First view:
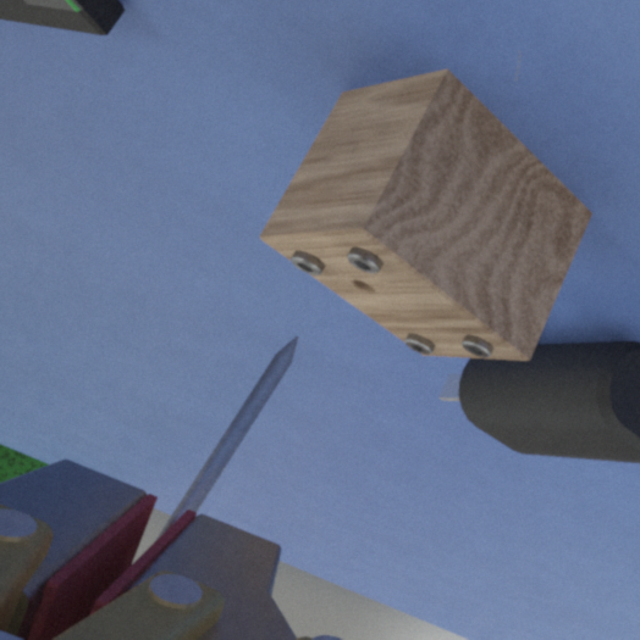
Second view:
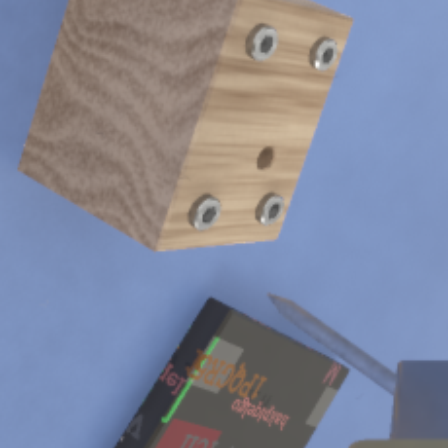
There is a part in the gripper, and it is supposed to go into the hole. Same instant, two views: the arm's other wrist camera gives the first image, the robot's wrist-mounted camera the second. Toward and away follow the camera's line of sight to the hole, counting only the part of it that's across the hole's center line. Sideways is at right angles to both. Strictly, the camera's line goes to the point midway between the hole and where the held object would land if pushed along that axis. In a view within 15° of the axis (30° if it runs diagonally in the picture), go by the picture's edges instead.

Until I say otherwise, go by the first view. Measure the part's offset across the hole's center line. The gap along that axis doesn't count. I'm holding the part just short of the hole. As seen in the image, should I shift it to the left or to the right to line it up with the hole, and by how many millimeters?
To the right, 4 mm
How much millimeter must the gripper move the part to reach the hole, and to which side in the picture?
4 mm to the right
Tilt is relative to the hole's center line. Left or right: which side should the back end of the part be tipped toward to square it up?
Right
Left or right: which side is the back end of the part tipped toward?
Left
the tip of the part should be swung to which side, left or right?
left
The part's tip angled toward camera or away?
away
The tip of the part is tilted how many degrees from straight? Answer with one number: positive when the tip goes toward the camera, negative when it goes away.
-2°
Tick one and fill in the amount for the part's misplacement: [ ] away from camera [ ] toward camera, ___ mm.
Toward camera, 16 mm
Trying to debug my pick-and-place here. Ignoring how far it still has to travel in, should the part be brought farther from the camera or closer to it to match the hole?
Farther
